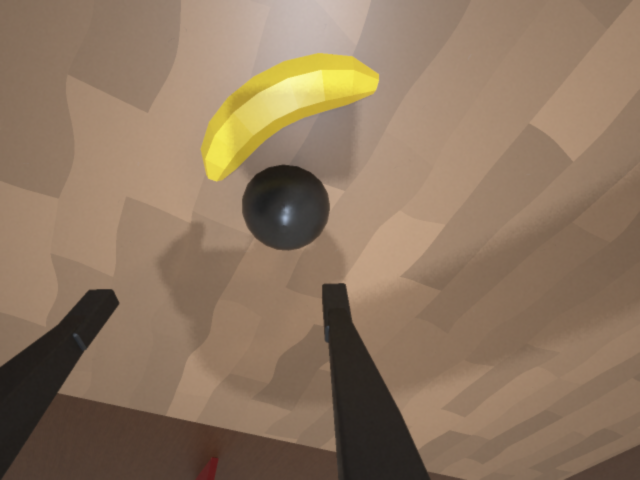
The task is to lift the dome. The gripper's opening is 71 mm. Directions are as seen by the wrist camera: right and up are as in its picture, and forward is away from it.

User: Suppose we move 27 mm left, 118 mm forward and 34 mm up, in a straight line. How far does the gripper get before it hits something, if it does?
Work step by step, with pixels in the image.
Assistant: Path of the gripper's tip: (220, 293) to (236, 220)
Height above the table: 133 mm to 14 mm
After 106 mm, a finger hits the dome at (288, 229).
Answer: About 106 mm

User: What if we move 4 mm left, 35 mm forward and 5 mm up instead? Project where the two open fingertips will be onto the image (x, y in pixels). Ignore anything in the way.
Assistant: (160, 271) and (313, 267)

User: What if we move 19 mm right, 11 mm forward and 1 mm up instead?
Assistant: (185, 287) and (368, 282)

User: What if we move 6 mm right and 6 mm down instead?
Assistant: (133, 312) and (337, 307)
